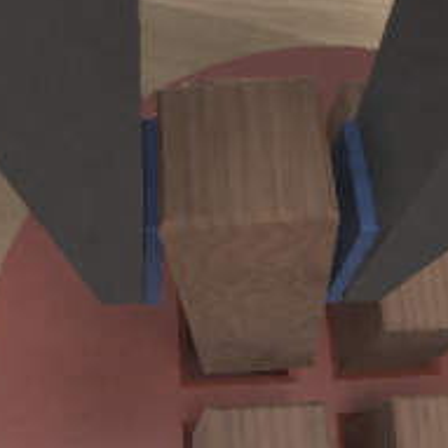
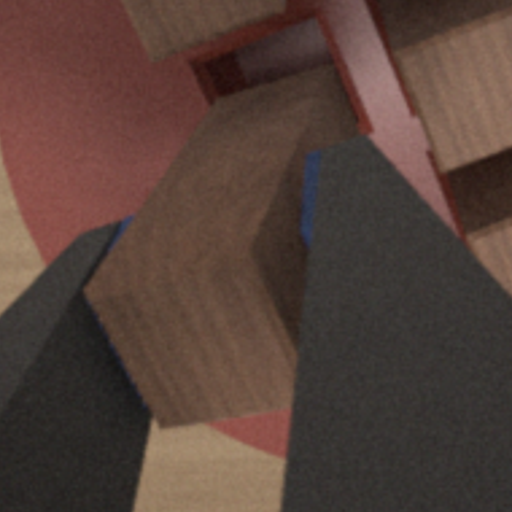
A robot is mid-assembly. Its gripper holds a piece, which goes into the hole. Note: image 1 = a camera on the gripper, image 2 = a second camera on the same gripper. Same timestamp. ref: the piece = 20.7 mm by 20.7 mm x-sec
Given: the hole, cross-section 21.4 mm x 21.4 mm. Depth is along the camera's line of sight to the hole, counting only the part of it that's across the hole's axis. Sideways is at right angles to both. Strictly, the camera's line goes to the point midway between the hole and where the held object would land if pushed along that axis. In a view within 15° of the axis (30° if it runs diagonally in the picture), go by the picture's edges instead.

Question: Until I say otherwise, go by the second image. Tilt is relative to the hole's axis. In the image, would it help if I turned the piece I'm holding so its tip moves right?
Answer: No
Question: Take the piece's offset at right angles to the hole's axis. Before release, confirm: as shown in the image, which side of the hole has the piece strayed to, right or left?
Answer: Right
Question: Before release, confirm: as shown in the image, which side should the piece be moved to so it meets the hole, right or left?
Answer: Left
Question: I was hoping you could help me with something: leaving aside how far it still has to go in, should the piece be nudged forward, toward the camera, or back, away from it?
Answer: forward
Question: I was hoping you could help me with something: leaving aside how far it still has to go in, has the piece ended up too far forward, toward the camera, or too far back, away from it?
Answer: back
